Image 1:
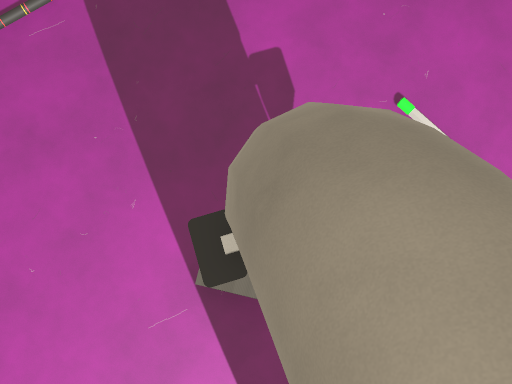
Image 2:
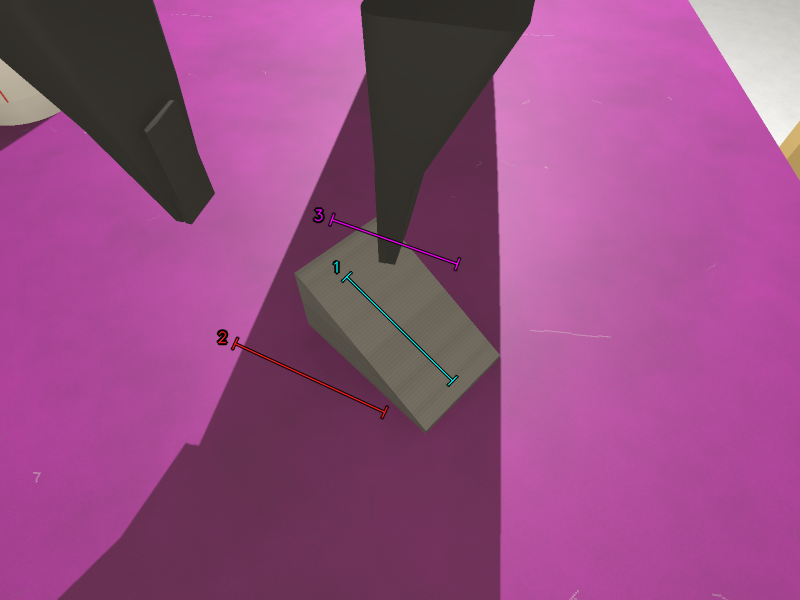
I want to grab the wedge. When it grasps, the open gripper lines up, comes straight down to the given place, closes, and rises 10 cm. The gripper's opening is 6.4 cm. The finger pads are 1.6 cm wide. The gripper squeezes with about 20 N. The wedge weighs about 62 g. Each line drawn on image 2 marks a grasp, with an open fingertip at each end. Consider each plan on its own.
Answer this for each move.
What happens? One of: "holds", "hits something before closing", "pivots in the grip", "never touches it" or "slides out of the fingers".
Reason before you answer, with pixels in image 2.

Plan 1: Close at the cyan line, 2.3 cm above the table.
Open fingertips: (346, 276) and (452, 380)
Way in: a finger hits the wedge at (324, 257).
Answer: hits something before closing

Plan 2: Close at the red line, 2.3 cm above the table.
Open fingertips: (235, 343) and (384, 412)
Way in: clear.
Between the pads: nothing. They close 1.4 cm to the side of it.
Answer: never touches it
